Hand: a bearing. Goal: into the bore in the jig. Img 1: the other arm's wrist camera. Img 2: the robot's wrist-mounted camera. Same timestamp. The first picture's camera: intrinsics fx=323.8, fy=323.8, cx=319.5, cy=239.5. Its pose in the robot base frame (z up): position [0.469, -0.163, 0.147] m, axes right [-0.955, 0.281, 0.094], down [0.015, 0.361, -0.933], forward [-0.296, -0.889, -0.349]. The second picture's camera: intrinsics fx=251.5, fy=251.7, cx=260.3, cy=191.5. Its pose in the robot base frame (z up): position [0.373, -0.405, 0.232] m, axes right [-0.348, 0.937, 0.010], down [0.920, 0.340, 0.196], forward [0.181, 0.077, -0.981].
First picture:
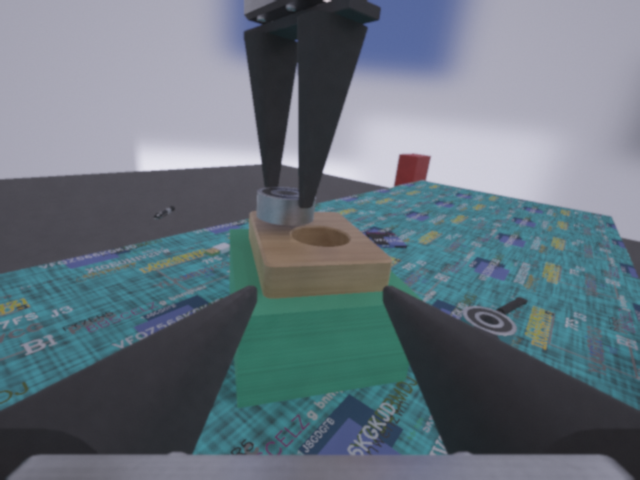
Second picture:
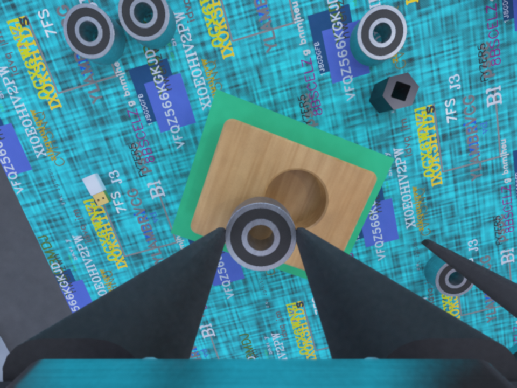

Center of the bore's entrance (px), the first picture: (320, 235)
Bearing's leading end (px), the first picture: (285, 216)
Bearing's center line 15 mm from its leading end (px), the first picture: (286, 196)
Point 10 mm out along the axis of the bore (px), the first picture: (321, 221)
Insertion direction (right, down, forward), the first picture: [-0.09, 0.93, 0.35]
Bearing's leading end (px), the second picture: (260, 228)
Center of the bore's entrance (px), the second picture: (295, 201)
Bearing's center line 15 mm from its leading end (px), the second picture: (260, 236)
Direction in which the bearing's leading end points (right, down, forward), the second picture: [0.00, -0.18, 0.98]
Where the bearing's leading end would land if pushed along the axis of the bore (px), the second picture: (260, 223)
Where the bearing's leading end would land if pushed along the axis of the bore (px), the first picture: (284, 227)
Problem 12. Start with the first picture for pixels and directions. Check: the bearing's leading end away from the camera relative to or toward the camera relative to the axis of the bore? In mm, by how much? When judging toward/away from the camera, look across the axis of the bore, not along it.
Away, 10 mm
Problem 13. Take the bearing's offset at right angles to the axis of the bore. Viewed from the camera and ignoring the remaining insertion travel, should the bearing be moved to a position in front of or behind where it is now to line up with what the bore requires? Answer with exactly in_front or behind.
in_front
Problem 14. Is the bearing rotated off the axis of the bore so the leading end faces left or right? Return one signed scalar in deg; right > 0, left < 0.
-1
